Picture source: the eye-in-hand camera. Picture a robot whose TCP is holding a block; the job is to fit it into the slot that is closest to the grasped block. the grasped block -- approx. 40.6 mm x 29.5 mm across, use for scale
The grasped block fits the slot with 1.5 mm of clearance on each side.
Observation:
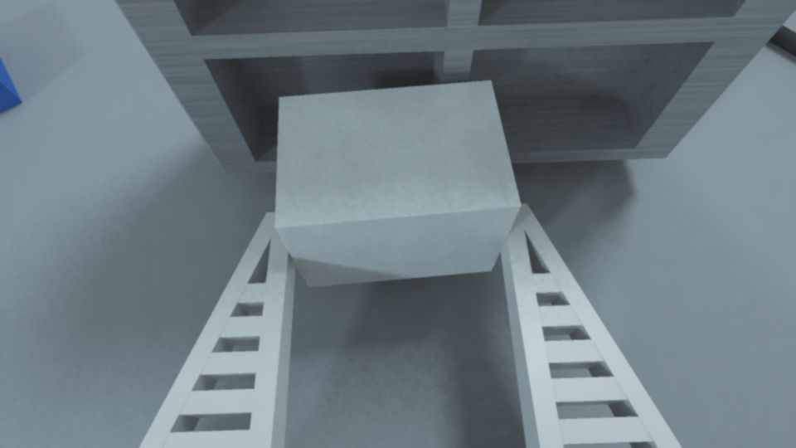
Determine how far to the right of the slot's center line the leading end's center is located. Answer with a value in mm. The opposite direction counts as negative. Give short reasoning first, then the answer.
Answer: Leading end at [388, 136], slot at [336, 114]
Gap along the axis ≈ 2.4 mm
Pushed straight in, it lands at [388, 127]
Its miss has a component of 52.0 px to the right
Scale that way ≈ 4.62 px/mm
Offset = 52.0 / 4.62 = 11.3 mm
Answer: 11.3

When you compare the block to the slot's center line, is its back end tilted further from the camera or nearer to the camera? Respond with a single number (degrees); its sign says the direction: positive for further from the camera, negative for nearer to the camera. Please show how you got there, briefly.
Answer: If it were straight, the block would be seen about 53° from end-on
It's seen about 52° from end-on
Its back end leans 53 - 52 = 1° nearer to the camera, so its leading end points further from the camera
Answer: -1

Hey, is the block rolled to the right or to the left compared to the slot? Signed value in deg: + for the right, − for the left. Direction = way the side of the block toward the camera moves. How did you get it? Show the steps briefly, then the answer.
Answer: Across its leading end, its midline runs from [295, 143] to [479, 128]
Matched to the slot, that would run from [295, 143] to [479, 128]
So it's rolled about 0°
Answer: 0

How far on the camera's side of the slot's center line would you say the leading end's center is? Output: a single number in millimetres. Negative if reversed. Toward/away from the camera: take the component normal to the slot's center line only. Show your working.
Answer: Leading end at [388, 136], slot at [336, 114]
Gap along the axis ≈ 2.4 mm
Pushed straight in, it lands at [388, 127]
Its miss has a component of 12.1 px further from the camera
Scale that way ≈ 2.98 px/mm
Offset = 12.1 / 2.98 = 4.1 mm
Answer: -4.1

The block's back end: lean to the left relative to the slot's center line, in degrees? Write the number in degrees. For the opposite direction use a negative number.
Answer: -3

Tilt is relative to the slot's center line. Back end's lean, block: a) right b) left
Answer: a
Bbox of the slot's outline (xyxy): [203, 50, 444, 161]
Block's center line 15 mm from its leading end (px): [394, 195]
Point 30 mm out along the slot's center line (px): [331, 243]
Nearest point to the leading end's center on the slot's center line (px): [335, 123]
